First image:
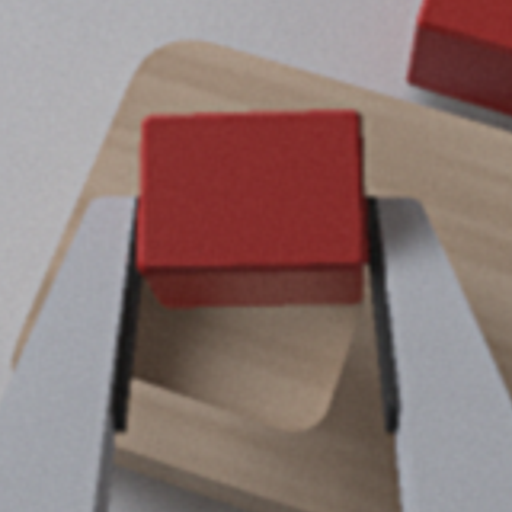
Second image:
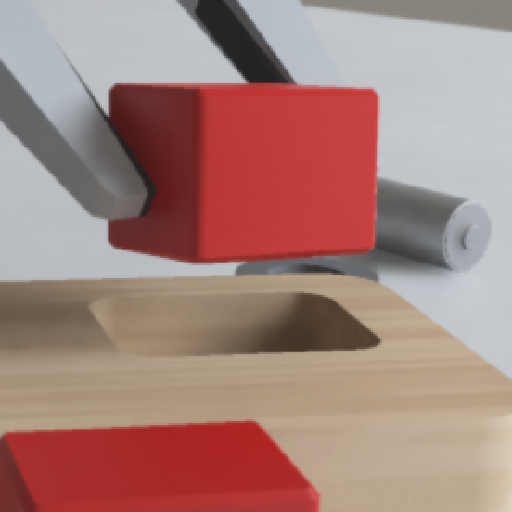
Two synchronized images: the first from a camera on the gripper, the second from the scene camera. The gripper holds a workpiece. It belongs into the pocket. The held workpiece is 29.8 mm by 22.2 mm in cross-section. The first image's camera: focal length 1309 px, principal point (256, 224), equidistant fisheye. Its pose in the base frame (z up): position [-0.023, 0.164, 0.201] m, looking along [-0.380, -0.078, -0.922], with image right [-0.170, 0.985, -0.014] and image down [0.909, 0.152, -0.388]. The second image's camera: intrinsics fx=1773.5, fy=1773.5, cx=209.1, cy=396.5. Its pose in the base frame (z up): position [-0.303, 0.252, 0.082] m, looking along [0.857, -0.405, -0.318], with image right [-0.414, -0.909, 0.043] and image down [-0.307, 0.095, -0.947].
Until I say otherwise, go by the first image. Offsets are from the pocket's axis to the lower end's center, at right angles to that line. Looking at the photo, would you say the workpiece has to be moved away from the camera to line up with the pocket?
No

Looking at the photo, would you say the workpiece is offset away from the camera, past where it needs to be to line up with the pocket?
Yes

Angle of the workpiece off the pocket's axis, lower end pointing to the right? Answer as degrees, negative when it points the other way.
3

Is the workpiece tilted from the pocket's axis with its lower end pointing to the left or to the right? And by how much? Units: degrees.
right, 3 deg

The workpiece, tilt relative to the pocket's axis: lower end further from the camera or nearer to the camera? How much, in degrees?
further, 7 deg

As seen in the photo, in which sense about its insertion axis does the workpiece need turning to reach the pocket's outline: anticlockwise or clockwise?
clockwise

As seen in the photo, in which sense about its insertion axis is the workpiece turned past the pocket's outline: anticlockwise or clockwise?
anticlockwise
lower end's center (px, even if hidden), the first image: (261, 233)
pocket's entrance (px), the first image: (231, 312)
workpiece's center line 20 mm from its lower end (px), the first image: (252, 192)
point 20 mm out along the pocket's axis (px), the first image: (226, 265)
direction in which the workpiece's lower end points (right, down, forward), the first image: [0.06, 0.28, 0.96]
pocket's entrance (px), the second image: (231, 322)
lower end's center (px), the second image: (240, 250)
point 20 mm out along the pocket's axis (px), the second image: (238, 183)
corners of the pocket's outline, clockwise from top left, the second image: (81, 298), (323, 291), (392, 348), (125, 358)
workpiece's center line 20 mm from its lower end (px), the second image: (243, 99)
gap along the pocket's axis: 12.7 mm
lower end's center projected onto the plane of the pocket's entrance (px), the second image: (235, 341)
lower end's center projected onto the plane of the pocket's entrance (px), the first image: (261, 264)

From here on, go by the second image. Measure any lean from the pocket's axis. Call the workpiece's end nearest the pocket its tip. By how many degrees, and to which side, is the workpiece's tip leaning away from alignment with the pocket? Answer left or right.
2 degrees, right

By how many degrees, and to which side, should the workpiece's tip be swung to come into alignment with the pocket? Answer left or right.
2 degrees, left
